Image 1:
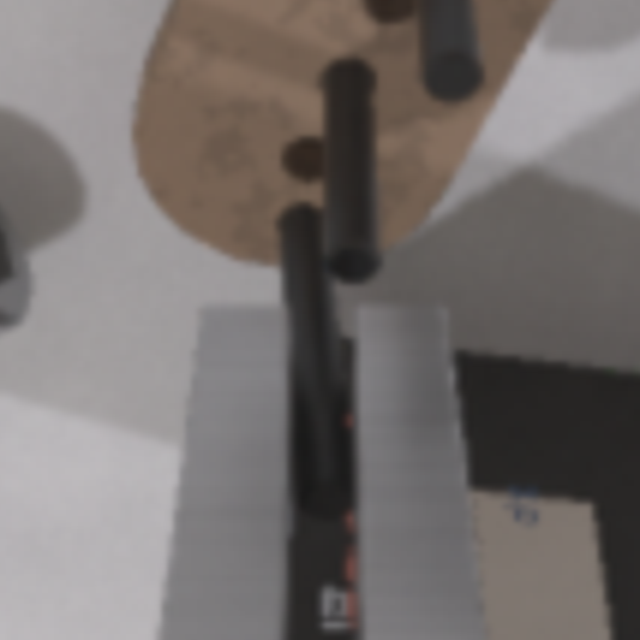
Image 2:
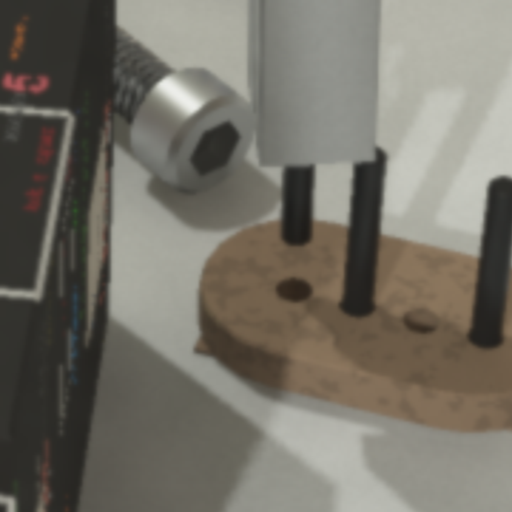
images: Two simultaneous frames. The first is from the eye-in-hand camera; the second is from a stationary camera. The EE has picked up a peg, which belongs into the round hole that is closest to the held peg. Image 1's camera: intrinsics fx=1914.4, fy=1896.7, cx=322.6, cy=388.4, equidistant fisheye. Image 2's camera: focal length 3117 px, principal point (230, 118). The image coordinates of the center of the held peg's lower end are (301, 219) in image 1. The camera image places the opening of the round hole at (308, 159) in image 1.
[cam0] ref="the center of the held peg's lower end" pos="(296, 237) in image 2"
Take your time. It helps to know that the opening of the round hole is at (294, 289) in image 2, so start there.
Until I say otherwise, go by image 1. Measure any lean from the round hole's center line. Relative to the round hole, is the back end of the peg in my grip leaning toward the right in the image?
Yes

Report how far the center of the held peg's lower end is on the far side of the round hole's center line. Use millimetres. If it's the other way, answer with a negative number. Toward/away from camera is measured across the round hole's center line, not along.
0.2

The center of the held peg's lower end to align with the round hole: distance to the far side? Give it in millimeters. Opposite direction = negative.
-0.2
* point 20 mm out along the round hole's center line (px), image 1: (307, 308)
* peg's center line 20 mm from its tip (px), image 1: (317, 388)
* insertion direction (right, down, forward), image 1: [0.00, -0.66, 0.75]
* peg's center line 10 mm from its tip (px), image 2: (298, 180)
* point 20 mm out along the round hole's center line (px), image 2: (303, 168)
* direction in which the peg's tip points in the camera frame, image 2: [-0.02, 0.74, 0.67]
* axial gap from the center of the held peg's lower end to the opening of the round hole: 8.3 mm
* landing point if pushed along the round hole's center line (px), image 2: (292, 287)
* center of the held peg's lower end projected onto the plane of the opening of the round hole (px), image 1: (302, 161)
